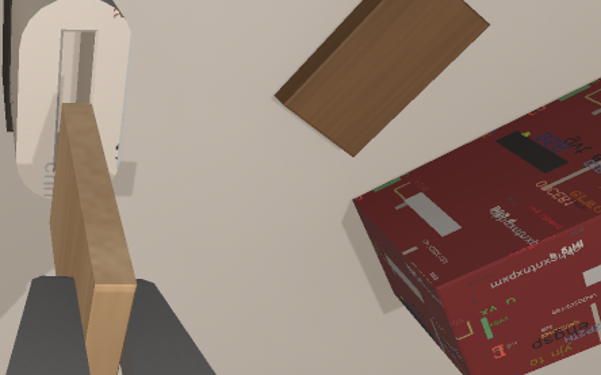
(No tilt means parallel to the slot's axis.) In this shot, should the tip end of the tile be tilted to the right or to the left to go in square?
It should be tilted to the left.
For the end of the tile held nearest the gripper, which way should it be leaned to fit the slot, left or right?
right
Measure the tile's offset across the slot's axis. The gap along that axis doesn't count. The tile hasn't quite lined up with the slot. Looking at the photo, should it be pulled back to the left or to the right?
It should be pulled back to the right.
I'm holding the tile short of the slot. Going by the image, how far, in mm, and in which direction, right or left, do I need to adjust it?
3.9 mm, right
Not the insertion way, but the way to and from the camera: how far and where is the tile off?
8.9 mm too far from the camera
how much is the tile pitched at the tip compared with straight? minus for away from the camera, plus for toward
+7°
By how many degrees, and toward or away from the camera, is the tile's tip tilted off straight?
7 degrees, toward the camera.
